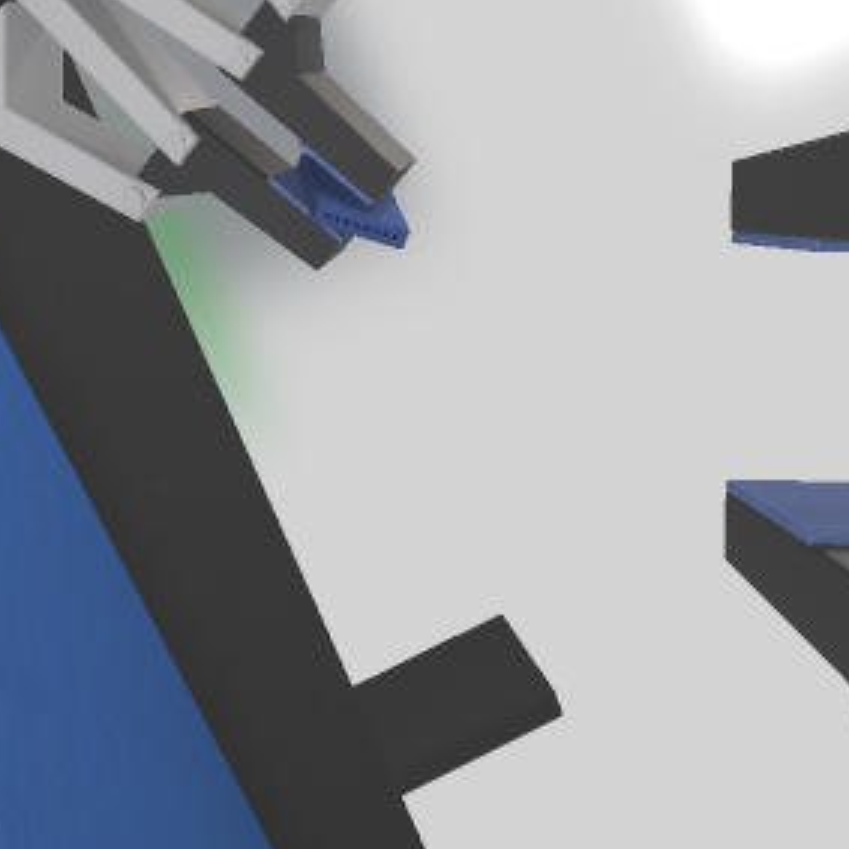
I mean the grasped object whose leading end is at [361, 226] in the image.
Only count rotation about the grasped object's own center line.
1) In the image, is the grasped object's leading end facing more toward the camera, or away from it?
toward

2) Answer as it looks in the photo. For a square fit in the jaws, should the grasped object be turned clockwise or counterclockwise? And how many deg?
16 deg clockwise

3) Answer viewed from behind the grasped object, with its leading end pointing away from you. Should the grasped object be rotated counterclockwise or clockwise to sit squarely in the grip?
counterclockwise
